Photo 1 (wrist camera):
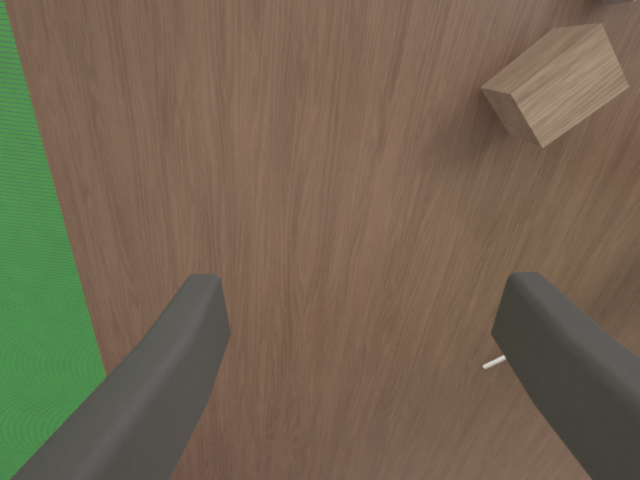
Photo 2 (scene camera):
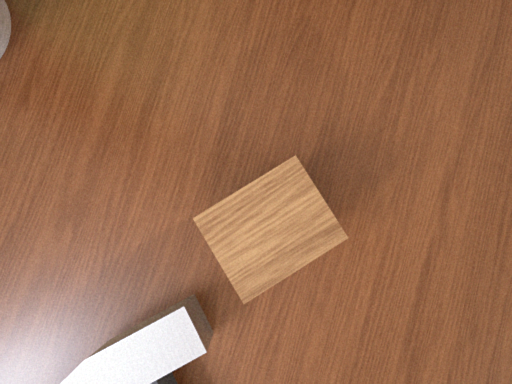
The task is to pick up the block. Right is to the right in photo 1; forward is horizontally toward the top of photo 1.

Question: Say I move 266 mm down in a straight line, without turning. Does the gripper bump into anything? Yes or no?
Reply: Yes
